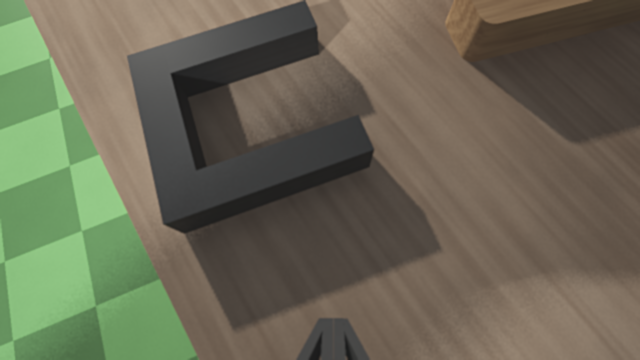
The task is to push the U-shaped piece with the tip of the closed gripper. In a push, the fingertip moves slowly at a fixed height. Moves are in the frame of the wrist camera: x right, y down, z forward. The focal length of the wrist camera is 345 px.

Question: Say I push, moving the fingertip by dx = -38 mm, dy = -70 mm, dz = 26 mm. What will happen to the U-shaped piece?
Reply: It slides along with almost no turn.

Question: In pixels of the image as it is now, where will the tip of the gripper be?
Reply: (237, 126)

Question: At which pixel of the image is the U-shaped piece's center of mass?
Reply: (231, 116)

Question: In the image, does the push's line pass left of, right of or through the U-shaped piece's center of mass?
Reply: Through it

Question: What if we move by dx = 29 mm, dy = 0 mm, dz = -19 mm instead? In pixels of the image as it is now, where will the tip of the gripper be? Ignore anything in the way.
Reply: (441, 355)
